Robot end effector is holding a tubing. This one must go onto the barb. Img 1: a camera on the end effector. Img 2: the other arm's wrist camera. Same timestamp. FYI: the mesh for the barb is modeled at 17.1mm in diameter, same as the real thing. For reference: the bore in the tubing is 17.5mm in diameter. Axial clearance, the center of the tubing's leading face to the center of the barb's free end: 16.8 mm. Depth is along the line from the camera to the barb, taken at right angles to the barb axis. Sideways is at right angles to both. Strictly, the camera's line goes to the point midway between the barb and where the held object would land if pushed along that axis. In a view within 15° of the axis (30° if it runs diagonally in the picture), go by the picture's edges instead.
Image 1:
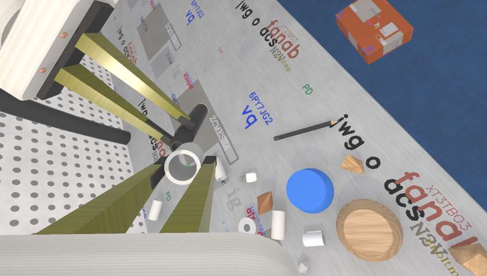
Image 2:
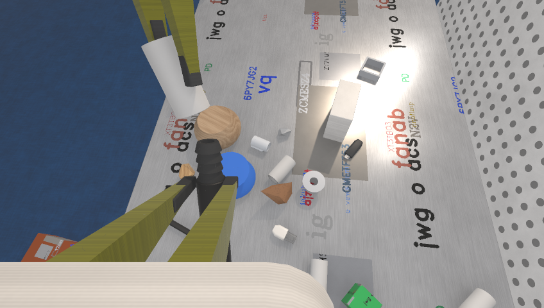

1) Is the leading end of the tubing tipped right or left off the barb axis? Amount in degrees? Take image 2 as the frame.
right, 19°
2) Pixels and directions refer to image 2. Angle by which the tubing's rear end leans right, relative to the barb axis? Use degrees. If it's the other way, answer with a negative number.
-19
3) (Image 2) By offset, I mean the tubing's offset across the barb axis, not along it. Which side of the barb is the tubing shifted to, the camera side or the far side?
The far side, 13.0 mm.
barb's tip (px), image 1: [177, 147]
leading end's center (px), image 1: [189, 155]
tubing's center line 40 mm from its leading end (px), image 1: [183, 166]
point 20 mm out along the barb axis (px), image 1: [170, 157]
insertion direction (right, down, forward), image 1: [-0.01, -0.38, 0.93]
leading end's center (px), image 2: [193, 112]
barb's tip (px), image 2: [207, 141]
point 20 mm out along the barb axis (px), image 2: [205, 109]
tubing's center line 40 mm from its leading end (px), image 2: [164, 48]
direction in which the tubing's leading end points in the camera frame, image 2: [0.31, 0.86, 0.40]
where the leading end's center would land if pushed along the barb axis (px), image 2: [196, 137]
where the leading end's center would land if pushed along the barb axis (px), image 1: [193, 147]
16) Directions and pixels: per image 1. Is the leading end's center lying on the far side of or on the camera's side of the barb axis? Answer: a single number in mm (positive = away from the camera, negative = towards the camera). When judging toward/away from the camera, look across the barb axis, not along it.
-7.8
